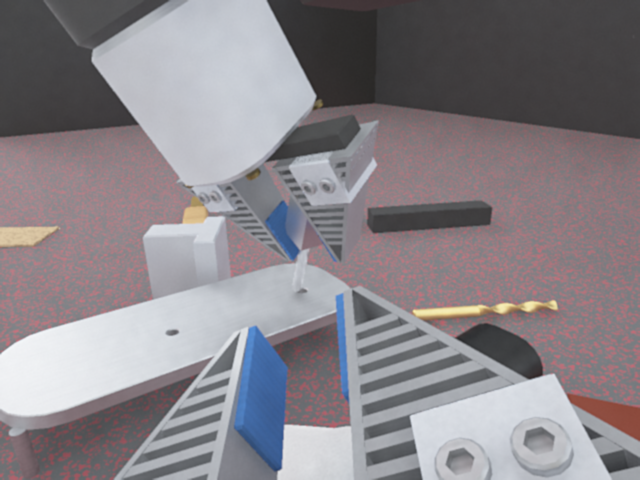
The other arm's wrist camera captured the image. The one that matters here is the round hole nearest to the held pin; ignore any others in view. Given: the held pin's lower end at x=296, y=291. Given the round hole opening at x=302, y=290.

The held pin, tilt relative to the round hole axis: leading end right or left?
left

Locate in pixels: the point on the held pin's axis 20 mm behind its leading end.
x=302, y=259

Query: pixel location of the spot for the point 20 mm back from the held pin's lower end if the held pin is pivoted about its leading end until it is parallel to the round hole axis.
x=294, y=251

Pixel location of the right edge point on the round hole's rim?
x=307, y=290

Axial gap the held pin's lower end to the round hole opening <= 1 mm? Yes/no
yes

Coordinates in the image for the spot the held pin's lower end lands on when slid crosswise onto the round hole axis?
x=302, y=289

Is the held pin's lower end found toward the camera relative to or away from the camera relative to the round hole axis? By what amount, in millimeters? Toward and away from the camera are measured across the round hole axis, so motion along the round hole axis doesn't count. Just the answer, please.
toward, 1.4 mm

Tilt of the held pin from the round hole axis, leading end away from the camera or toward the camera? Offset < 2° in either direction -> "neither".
away

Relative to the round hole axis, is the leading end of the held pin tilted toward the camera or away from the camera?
away

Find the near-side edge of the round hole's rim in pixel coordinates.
x=302, y=292

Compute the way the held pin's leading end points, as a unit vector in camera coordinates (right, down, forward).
[-0.15, 0.76, 0.64]

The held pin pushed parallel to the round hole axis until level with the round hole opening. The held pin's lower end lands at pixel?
x=296, y=292
